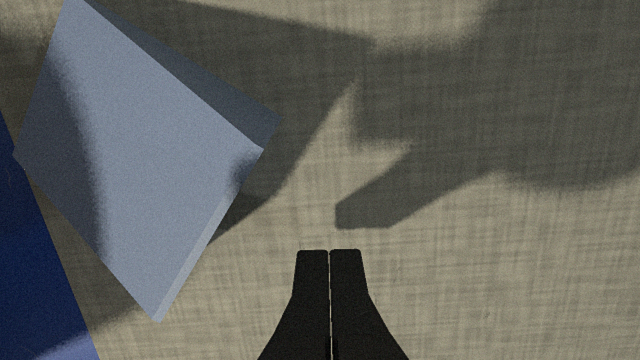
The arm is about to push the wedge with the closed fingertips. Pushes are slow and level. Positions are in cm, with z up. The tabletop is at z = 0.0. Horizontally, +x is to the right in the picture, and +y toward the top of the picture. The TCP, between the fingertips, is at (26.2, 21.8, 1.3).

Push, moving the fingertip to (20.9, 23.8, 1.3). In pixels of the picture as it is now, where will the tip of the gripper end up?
(121, 192)

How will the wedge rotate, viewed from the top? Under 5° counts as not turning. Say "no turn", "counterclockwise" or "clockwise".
clockwise
